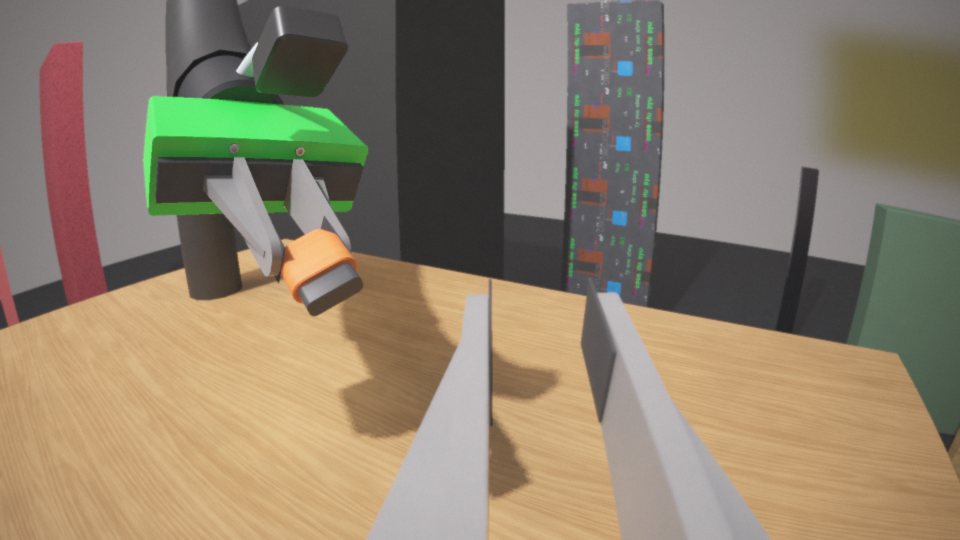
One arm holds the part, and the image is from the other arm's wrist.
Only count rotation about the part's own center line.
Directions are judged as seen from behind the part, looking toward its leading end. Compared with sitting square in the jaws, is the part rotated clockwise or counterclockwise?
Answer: clockwise

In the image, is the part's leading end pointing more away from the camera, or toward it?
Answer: toward
